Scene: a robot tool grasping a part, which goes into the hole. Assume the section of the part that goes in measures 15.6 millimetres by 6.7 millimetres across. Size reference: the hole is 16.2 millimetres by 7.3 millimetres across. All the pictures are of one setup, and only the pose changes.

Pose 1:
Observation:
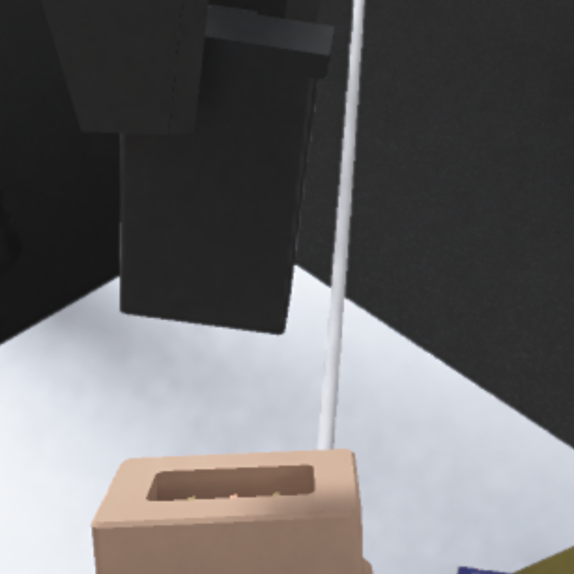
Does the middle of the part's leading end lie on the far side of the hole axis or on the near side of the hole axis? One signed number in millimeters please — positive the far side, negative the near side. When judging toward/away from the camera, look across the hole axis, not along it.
2

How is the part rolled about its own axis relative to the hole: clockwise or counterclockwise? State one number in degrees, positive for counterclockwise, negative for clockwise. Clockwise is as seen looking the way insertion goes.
-3

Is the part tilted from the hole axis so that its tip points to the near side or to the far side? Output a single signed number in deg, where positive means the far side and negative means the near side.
22

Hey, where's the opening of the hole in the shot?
[232, 482]

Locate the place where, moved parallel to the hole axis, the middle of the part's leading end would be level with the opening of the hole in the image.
[218, 477]

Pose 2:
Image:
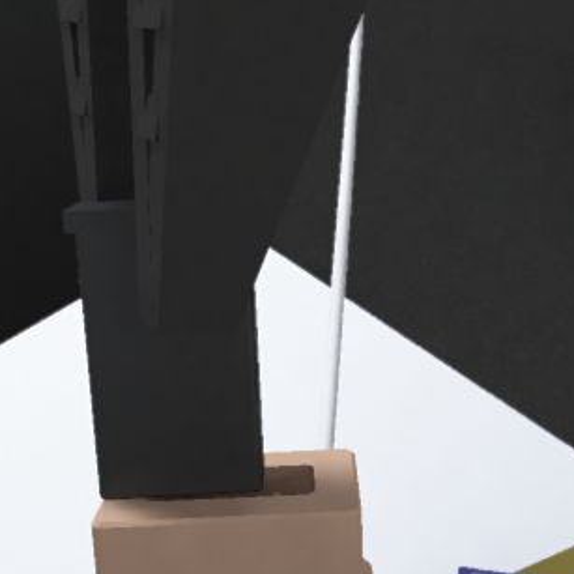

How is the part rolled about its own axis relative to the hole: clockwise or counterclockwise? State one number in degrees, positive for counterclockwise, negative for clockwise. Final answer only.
2

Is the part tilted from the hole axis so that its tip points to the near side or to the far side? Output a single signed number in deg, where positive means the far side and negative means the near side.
0

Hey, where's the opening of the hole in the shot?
[232, 482]

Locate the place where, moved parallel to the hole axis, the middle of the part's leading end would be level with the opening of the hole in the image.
[185, 484]
